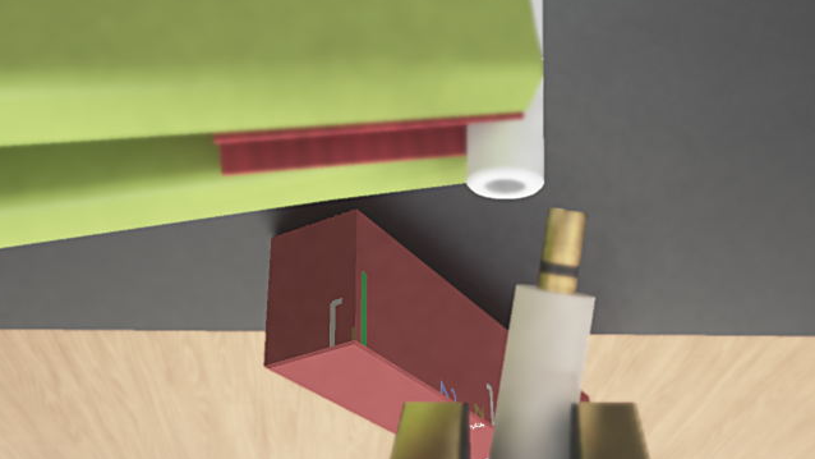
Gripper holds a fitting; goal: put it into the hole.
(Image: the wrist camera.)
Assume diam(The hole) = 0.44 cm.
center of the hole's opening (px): [505, 186]
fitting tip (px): [568, 210]
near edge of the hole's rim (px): [504, 178]
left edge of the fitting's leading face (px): [549, 207]
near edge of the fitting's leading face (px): [567, 210]
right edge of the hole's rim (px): [527, 186]
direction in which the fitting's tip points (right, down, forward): [0.15, -0.99, -0.02]
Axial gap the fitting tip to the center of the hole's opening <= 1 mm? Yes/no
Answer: yes
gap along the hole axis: 0.001 m
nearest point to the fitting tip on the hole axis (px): [505, 194]
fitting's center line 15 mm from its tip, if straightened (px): [570, 353]
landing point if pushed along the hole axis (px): [568, 202]
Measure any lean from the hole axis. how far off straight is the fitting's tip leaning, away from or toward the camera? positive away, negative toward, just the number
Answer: -19°
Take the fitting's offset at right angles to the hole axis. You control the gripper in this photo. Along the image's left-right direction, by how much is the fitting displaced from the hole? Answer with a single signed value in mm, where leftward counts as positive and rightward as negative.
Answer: -6 mm
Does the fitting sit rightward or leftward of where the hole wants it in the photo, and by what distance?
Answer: Rightward, 6 mm
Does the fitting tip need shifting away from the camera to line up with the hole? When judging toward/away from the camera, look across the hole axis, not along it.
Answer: no
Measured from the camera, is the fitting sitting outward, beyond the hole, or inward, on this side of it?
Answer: Outward
